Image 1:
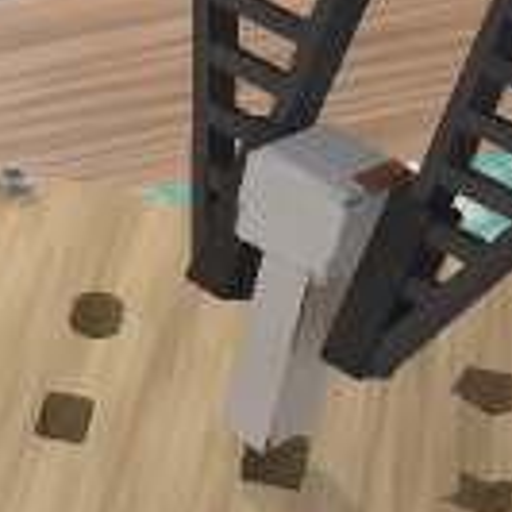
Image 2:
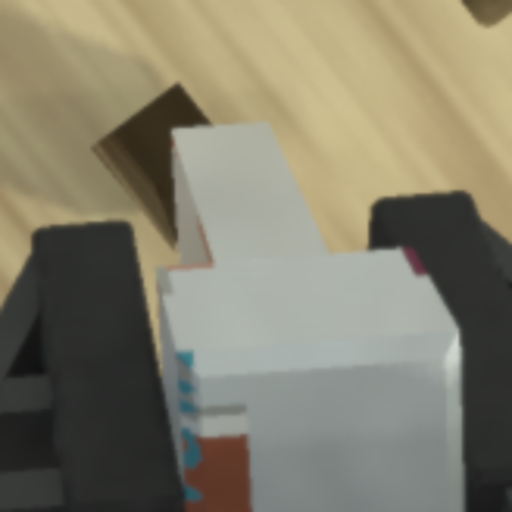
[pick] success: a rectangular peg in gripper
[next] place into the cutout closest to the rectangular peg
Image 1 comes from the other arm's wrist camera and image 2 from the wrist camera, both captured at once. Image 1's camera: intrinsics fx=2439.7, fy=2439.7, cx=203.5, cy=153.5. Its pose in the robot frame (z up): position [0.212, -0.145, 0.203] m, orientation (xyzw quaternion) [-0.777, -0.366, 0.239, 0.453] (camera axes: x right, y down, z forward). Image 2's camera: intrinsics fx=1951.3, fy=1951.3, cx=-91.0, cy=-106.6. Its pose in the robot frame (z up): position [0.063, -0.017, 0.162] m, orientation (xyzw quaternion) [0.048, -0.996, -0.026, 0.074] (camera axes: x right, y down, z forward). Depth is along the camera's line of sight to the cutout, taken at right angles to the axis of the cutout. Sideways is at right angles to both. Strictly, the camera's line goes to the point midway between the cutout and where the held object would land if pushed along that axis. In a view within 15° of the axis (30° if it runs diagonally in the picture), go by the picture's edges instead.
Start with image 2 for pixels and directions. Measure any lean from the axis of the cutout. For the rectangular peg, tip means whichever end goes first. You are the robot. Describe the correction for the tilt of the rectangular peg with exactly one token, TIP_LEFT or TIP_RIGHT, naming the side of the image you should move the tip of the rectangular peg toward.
TIP_LEFT
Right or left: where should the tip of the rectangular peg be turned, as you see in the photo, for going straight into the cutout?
left
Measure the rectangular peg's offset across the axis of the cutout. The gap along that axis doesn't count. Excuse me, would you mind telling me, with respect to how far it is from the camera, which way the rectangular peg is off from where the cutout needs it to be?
Too far from the camera
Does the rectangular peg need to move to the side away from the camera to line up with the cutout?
No
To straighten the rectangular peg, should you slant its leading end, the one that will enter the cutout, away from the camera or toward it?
away
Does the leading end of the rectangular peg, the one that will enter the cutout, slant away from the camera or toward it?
toward
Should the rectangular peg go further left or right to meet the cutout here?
left
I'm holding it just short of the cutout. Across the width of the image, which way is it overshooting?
To the right.
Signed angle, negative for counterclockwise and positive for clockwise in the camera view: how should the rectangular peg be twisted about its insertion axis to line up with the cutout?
-33.2°
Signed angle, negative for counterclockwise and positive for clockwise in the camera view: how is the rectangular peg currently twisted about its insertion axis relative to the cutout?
33.2°
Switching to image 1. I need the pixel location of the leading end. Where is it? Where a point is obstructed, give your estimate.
[266, 428]
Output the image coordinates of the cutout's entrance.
[275, 458]
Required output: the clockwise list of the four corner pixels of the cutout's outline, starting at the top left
[249, 425], [311, 437], [302, 492], [238, 479]
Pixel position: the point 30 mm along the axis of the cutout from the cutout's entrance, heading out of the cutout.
[315, 251]
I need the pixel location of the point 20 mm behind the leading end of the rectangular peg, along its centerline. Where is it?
[302, 291]
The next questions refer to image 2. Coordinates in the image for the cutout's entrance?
[182, 174]
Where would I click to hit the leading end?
[222, 191]
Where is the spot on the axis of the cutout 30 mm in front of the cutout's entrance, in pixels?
[256, 342]
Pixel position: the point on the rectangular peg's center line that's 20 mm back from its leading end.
[268, 317]
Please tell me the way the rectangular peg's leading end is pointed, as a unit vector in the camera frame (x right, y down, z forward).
[0.02, -0.23, 0.97]
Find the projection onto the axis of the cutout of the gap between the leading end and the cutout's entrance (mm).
2.8
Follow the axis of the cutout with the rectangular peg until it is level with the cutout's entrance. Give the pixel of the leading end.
[216, 178]
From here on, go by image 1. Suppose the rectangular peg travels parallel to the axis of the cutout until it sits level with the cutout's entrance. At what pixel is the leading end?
[263, 447]
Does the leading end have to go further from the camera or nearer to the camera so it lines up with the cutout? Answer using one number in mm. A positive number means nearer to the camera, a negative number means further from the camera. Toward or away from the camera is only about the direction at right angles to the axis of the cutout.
+1.7
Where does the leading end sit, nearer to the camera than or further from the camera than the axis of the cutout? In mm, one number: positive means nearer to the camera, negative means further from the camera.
-1.7
